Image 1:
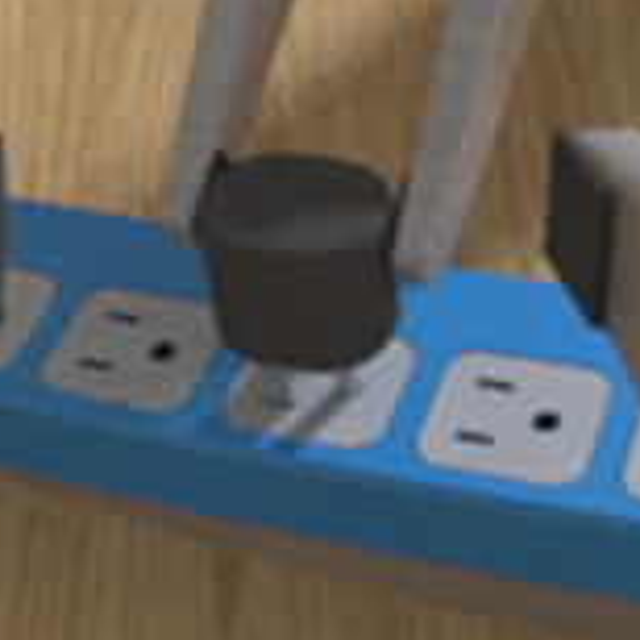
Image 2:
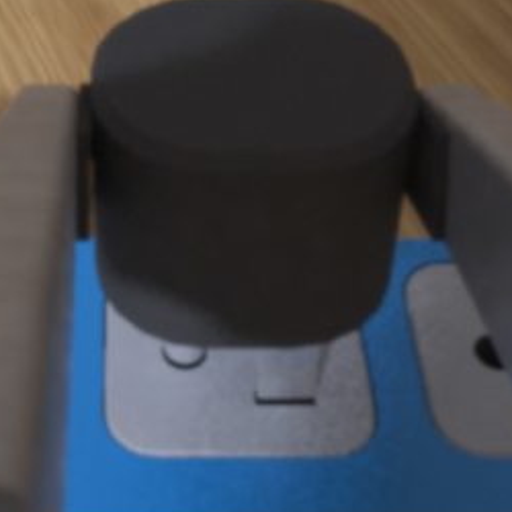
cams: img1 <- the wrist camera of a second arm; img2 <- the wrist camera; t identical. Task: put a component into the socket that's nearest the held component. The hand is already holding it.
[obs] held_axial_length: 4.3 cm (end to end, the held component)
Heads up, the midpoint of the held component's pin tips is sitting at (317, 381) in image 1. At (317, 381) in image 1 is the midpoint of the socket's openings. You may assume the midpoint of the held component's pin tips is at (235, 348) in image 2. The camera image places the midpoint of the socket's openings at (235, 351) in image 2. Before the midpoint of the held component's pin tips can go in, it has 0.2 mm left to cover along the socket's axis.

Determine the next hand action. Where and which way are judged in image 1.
It's lined up and straight, so push it straight in.
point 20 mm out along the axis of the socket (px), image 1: (305, 301)
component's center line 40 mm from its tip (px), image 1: (294, 213)
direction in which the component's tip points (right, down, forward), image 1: [0.17, 0.83, 0.52]
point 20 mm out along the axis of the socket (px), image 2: (243, 230)
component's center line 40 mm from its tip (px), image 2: (251, 88)
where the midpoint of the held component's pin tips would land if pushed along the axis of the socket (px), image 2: (234, 350)
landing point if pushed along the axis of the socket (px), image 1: (317, 382)
